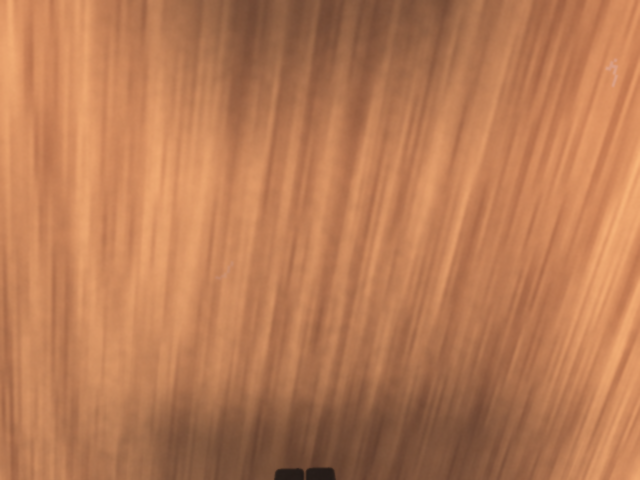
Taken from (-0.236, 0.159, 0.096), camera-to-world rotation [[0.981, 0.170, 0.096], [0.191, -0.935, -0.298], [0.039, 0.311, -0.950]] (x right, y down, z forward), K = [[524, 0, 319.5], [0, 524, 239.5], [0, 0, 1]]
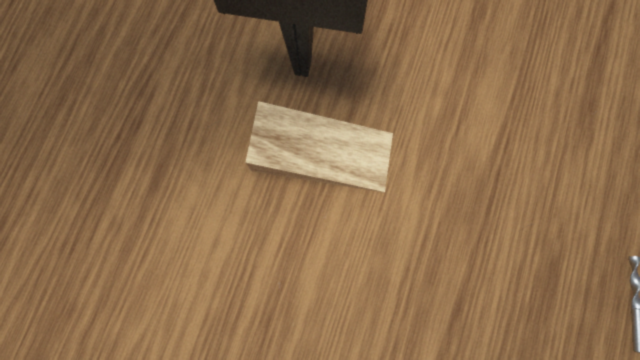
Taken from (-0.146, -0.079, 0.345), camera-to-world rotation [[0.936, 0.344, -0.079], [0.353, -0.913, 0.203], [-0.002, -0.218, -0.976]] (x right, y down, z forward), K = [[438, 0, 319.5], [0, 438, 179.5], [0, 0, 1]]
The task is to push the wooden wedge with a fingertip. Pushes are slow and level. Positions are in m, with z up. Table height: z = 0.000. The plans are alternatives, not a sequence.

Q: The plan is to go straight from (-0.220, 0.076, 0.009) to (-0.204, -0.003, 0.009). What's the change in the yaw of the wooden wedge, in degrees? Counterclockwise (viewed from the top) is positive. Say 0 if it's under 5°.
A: 33

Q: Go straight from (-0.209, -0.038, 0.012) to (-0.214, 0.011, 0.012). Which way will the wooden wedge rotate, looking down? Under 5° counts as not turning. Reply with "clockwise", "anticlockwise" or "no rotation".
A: clockwise

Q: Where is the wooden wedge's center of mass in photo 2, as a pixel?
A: (304, 146)

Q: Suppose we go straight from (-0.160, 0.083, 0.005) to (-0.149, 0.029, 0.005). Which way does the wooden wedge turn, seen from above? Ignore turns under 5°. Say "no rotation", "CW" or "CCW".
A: CW

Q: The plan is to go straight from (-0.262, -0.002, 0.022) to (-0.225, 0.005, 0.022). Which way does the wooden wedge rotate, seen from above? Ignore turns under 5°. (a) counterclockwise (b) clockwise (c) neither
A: c

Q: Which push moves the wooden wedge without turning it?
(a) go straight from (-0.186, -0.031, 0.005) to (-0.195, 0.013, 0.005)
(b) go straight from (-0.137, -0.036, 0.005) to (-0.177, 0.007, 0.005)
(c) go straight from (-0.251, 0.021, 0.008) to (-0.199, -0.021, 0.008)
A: (a)

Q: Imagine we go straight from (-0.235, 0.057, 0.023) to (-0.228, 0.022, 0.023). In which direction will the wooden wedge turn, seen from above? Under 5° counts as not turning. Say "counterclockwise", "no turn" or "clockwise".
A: counterclockwise

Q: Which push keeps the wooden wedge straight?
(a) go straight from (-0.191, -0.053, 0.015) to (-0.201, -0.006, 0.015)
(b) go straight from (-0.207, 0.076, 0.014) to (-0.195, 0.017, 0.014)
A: (b)

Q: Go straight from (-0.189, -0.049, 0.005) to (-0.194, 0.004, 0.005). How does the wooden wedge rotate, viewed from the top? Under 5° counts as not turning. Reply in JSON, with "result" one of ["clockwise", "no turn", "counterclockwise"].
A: {"result": "no turn"}

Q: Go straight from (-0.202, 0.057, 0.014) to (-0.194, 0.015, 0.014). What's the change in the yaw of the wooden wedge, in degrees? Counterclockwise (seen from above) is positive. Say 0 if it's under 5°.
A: 0

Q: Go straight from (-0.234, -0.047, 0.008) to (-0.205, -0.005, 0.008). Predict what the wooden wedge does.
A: It slides, and turns clockwise by about 10° (seen from above).

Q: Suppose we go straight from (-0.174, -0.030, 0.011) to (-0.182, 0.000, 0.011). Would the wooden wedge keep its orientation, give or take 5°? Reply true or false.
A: false

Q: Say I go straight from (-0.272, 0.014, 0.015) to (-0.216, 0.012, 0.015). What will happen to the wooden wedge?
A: It slides along with almost no turn.
